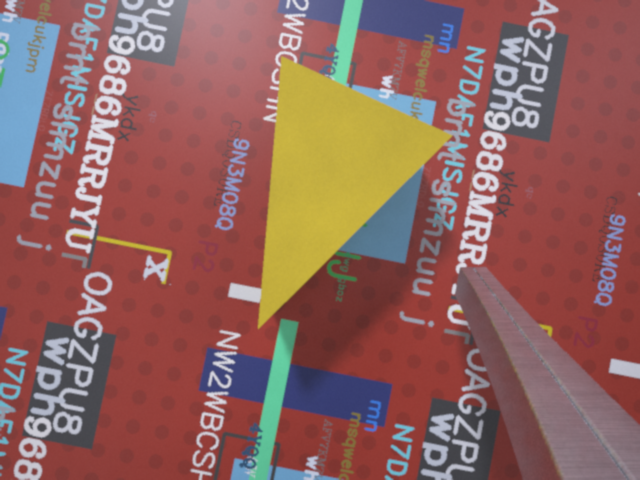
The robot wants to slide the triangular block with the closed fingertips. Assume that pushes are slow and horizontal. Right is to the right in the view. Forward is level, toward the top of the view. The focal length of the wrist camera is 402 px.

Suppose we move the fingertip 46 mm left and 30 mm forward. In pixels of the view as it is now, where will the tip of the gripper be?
(334, 189)

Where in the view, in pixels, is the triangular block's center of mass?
(328, 183)

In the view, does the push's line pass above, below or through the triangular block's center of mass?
Through it

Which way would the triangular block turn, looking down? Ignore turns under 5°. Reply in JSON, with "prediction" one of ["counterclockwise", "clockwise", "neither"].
{"prediction": "neither"}
